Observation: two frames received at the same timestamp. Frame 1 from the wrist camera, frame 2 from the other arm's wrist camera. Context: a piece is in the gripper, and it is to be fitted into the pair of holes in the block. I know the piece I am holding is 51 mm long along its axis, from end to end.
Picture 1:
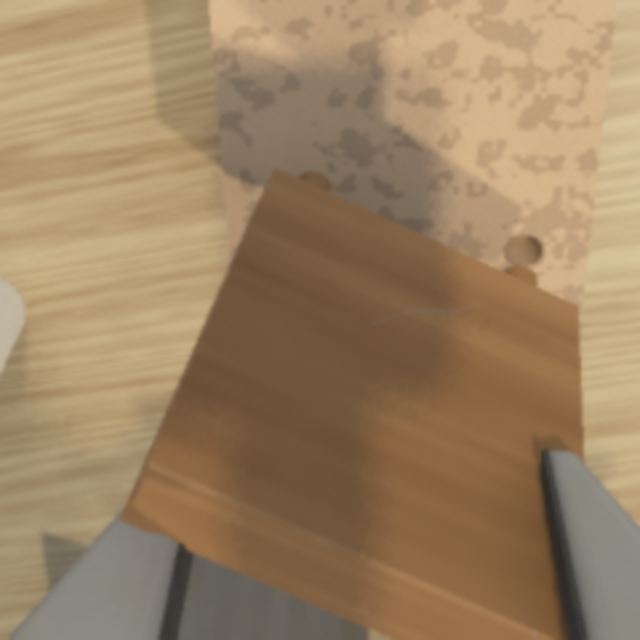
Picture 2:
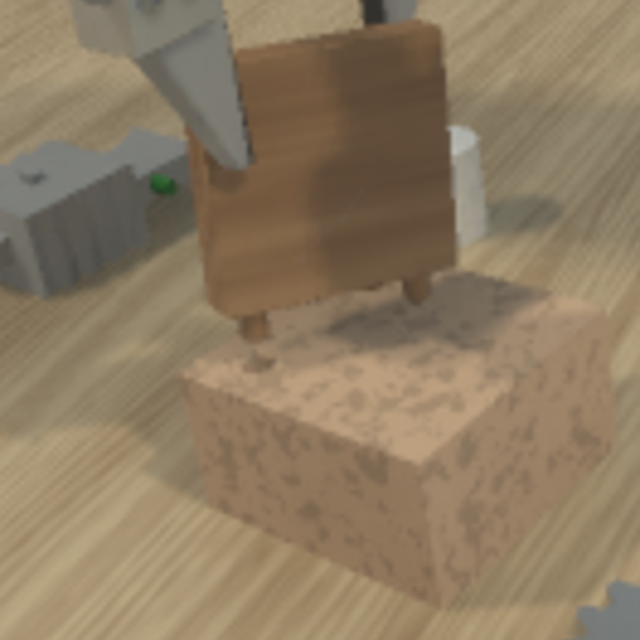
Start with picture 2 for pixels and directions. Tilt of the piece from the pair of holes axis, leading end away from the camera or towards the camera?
towards
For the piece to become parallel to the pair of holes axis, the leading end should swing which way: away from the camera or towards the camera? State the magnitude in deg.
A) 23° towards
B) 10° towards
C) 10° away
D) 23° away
C
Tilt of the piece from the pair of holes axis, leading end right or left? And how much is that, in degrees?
left, 4°
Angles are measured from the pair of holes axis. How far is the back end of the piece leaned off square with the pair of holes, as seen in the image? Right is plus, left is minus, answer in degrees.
4°
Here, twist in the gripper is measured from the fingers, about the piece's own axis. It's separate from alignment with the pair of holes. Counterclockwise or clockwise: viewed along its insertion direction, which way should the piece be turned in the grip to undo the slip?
It should be turned counterclockwise in the grip.
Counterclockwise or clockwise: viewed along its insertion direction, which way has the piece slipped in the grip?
It has slipped clockwise in the grip.
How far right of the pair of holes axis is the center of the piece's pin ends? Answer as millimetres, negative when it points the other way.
+4.0
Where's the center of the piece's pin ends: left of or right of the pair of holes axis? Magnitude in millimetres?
right, 4.0 mm
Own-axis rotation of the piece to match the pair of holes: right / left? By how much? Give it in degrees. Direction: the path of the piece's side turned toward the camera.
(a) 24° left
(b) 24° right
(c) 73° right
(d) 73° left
b
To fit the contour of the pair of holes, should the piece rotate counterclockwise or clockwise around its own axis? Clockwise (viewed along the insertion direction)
counterclockwise
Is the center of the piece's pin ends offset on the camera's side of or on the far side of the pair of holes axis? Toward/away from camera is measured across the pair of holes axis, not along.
camera's side
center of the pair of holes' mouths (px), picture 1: (414, 253)
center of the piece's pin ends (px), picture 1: (418, 230)
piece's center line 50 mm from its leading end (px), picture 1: (353, 578)
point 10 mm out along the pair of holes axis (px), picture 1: (417, 299)
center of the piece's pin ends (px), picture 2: (338, 317)
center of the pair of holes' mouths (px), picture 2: (316, 321)
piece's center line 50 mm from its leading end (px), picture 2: (310, 48)
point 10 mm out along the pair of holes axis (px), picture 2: (307, 274)
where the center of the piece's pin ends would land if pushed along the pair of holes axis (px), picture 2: (340, 329)
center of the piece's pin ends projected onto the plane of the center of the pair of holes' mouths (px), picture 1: (417, 218)
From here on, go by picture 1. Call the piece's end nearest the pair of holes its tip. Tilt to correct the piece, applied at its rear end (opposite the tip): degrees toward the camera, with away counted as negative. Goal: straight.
3°
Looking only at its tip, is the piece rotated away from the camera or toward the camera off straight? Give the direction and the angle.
Toward the camera, 3°
